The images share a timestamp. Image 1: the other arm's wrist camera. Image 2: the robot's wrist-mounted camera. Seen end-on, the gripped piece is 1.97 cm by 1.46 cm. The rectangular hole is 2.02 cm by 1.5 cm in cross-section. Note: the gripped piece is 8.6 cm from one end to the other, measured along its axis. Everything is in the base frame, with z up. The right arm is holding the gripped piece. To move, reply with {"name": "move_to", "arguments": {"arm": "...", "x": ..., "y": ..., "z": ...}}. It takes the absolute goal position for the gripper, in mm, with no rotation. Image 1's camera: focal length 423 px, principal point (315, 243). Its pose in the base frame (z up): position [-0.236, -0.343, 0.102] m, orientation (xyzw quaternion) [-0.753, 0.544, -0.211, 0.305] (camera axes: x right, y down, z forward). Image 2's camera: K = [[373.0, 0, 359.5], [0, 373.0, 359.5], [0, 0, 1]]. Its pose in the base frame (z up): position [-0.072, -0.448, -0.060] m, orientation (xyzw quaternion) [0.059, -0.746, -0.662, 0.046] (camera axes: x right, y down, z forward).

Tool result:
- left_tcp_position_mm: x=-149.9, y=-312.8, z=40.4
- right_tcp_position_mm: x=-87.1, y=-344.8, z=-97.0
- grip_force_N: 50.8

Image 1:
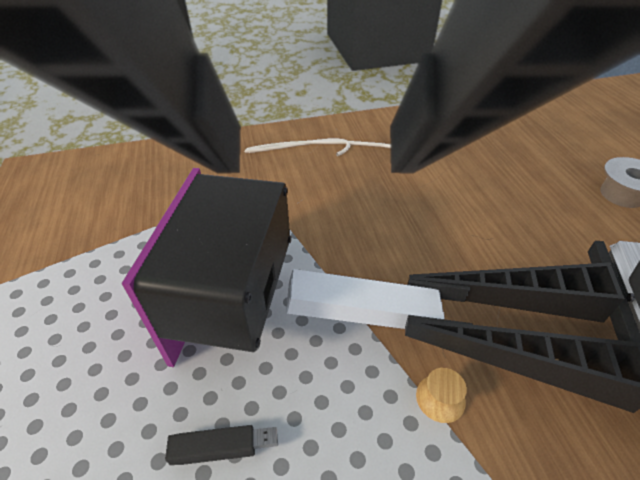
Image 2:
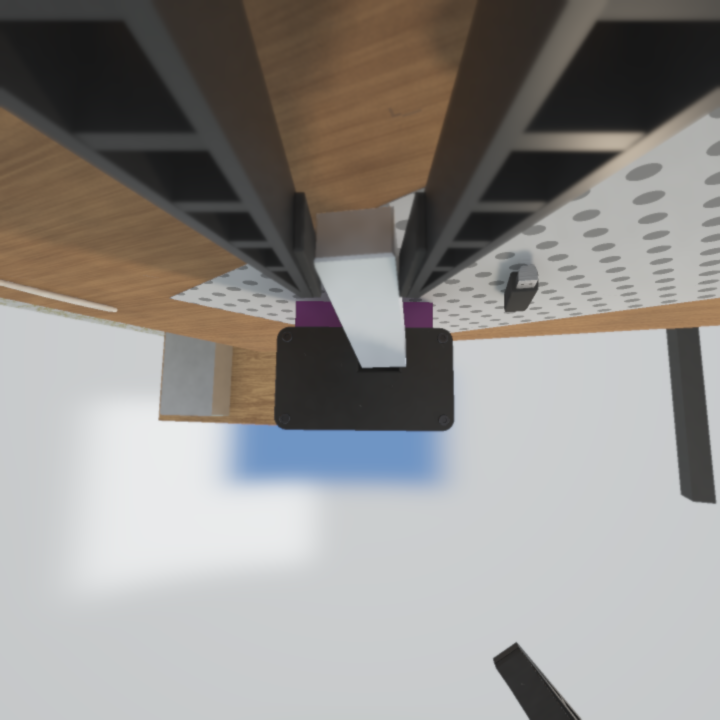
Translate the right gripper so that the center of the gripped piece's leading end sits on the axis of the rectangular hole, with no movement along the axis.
{"name": "move_to", "arguments": {"arm": "right", "x": -85.5, "y": -344.6, "z": -97.1}}
